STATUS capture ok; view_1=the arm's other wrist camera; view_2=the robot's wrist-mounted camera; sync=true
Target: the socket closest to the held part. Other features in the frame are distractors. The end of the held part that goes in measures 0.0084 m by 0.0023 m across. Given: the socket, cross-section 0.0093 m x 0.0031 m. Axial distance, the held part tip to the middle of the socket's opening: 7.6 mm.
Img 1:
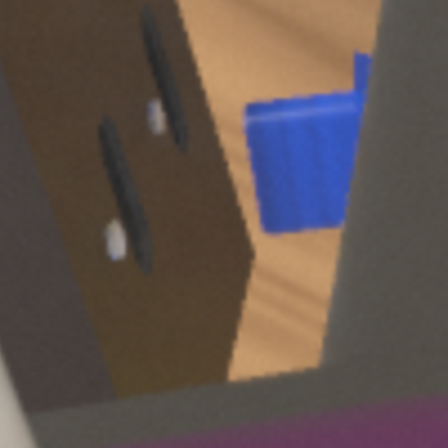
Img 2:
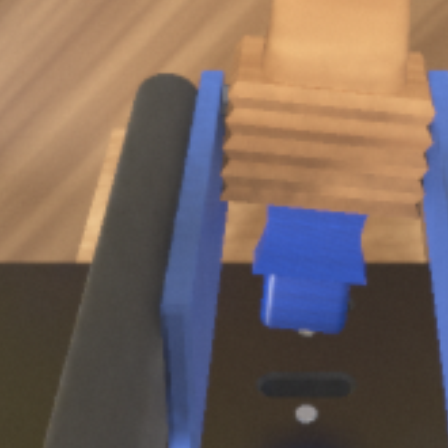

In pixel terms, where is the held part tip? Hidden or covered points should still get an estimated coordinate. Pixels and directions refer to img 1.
x=253, y=170
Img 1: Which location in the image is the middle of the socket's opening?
x=126, y=196
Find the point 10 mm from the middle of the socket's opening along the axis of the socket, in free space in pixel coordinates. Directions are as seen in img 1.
x=296, y=166
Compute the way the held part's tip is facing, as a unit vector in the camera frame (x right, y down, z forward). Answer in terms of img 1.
[-0.99, 0.12, -0.04]
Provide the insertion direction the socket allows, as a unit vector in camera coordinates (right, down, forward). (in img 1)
[-0.98, 0.18, 0.09]
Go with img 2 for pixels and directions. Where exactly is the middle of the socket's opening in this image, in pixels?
x=306, y=384
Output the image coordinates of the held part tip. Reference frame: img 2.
x=302, y=324
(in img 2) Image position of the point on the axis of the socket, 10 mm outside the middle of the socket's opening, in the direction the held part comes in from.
x=305, y=303
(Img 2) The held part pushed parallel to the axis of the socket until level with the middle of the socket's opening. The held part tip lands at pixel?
x=303, y=386
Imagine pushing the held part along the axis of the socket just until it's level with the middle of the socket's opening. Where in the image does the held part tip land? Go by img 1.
x=124, y=193
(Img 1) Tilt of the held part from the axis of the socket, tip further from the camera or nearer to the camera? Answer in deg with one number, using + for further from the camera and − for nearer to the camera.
-7
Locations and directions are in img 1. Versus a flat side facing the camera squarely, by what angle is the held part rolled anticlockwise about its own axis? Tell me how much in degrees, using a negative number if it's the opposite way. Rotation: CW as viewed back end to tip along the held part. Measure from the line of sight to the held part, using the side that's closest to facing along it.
29
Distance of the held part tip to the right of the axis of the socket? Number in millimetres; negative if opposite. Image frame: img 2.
-0.4
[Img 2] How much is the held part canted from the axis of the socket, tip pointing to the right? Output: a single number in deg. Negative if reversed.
-6
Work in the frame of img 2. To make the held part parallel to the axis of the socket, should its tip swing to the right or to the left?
right
